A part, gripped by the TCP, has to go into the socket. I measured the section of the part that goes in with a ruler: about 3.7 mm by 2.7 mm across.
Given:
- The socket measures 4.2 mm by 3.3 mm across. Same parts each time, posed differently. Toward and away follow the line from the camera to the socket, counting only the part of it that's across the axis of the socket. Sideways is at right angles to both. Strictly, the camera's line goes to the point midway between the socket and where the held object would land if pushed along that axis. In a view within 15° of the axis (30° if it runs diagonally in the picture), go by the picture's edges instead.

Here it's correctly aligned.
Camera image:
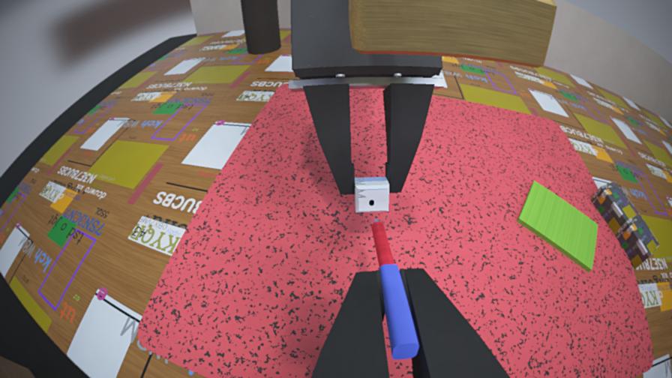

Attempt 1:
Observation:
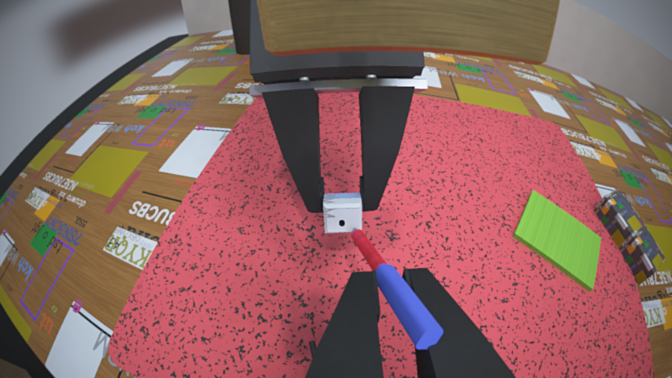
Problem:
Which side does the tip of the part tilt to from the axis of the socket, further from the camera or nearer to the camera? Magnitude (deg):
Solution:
5 degrees further
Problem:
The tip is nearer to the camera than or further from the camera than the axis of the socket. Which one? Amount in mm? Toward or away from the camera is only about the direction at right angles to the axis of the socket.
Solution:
3 mm further
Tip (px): [354, 230]

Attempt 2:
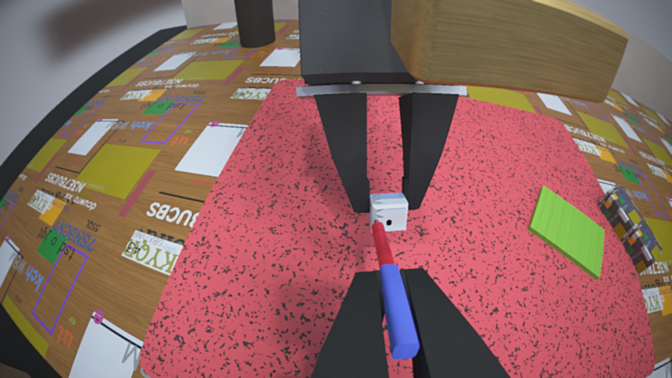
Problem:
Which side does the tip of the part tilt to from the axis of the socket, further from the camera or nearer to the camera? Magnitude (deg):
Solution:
3 degrees further
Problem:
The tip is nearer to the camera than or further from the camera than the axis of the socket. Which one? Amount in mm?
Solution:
7 mm nearer
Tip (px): [376, 222]

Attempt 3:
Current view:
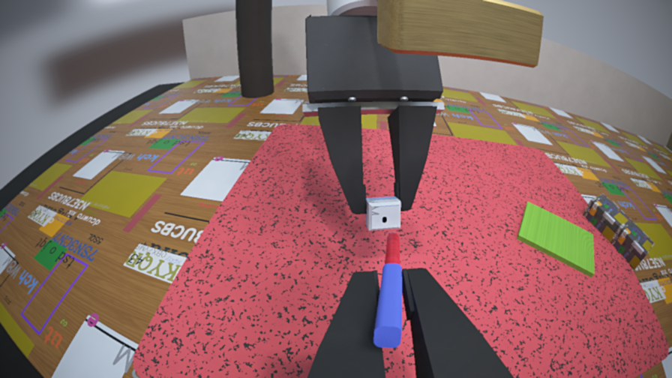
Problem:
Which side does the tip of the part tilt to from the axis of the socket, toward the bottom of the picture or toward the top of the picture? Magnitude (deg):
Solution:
1 degree up
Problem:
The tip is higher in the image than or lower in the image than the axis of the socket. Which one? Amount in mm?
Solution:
1 mm lower
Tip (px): [393, 234]

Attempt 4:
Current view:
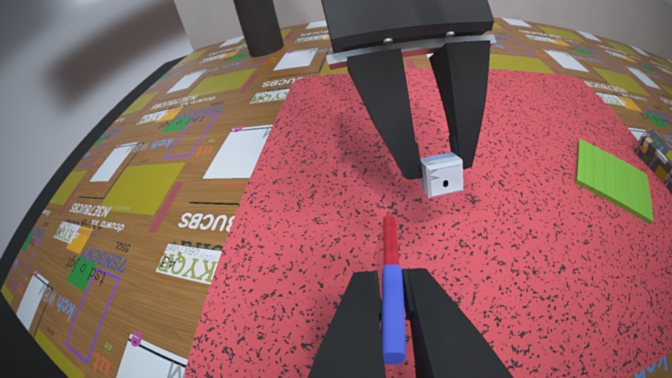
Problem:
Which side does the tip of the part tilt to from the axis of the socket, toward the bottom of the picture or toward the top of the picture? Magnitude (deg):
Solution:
6 degrees up
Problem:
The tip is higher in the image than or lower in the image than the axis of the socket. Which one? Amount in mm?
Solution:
17 mm lower
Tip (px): [388, 214]

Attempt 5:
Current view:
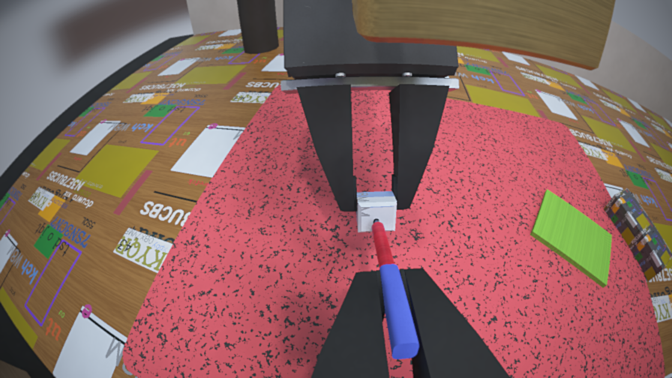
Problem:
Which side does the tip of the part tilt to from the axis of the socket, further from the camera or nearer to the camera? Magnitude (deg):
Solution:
0 degrees
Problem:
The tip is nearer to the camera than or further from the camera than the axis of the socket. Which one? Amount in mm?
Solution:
0 mm
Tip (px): [376, 222]

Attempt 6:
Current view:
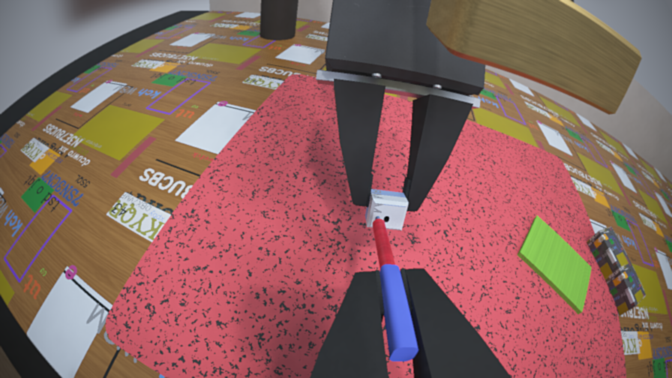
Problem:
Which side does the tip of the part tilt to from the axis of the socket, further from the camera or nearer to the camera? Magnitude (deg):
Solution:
2 degrees nearer
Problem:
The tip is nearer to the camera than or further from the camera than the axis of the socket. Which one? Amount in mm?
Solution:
6 mm nearer
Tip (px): [377, 218]

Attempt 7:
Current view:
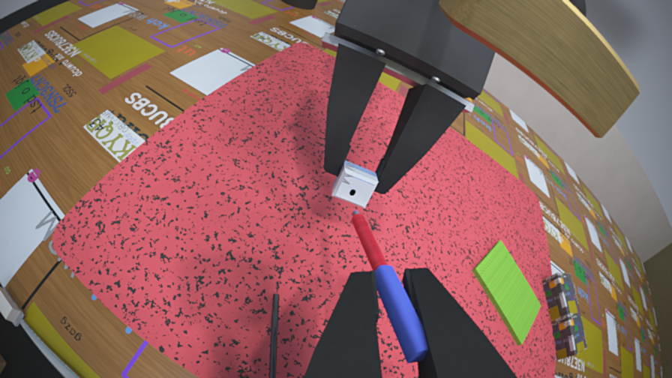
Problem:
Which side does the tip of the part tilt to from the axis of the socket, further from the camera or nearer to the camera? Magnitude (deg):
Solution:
7 degrees nearer
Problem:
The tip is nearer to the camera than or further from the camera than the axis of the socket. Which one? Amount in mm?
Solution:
5 mm further
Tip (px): [354, 213]
